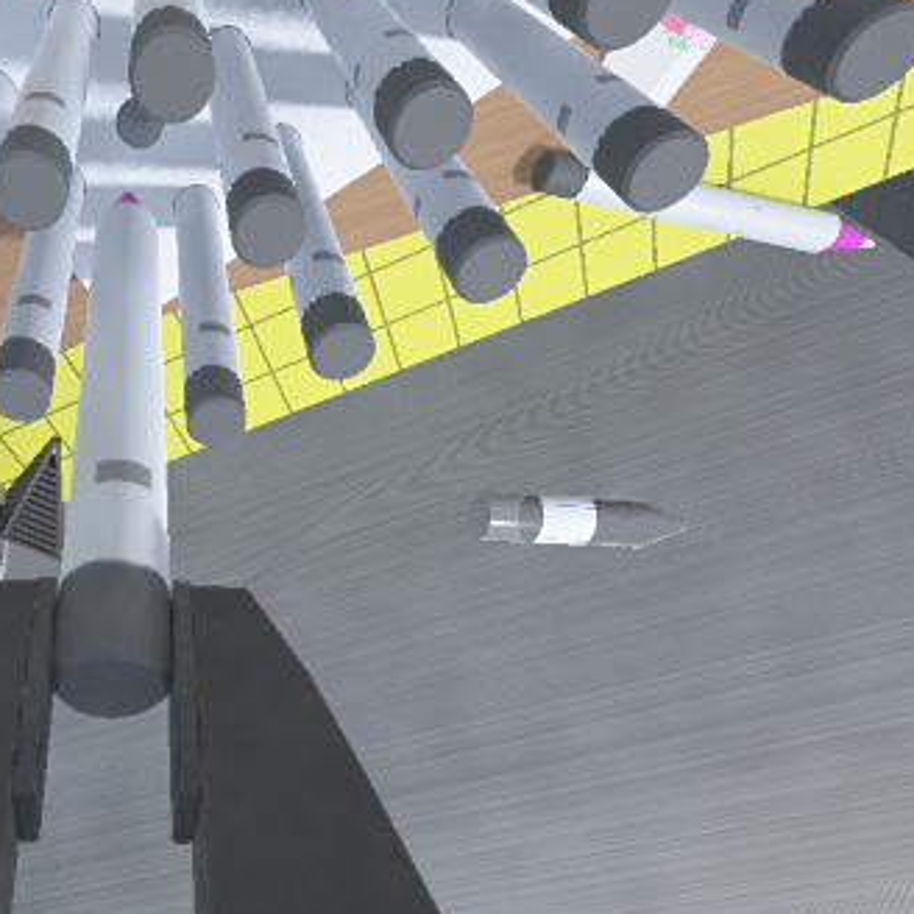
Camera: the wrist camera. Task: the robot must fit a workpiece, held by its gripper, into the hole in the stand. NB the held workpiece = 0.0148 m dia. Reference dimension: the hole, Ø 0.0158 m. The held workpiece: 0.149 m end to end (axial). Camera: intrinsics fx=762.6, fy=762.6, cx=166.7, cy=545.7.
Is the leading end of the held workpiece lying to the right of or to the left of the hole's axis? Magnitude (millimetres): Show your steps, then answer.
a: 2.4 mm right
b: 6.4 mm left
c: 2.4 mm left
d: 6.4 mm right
Leading end at (128, 191), hole at (139, 123)
Gap along the axis ≈ 69.3 mm
Pushed straight in, it lands at (133, 104)
Its miss has a component of 7.5 px to the left
Scale that way ≈ 3.12 px/mm
Offset = 7.5 / 3.12 = 2.4 mm
Answer: c
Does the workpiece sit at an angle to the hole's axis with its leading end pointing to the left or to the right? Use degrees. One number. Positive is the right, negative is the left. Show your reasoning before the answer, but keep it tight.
Leading end at (128, 191)
50 mm back along its center line: (125, 287)
If it were straight, that would be at (123, 287)
The difference has a component of 1.8 px to the right
At about 4.75 px/mm, that's 1.8 / 4.75 = 0.4 mm
Its back end leans asin(0.4 / 50) = 0° that way
Answer: 0
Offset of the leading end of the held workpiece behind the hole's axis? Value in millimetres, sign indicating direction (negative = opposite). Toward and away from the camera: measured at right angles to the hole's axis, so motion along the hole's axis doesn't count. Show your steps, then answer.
Leading end at (128, 191), hole at (139, 123)
Gap along the axis ≈ 69.3 mm
Pushed straight in, it lands at (133, 104)
Its miss has a component of 18.7 px toward the viewer
Scale that way ≈ 3.42 px/mm
Offset = 18.7 / 3.42 = 5.5 mm
Answer: -5.5
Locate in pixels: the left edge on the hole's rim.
(115, 121)
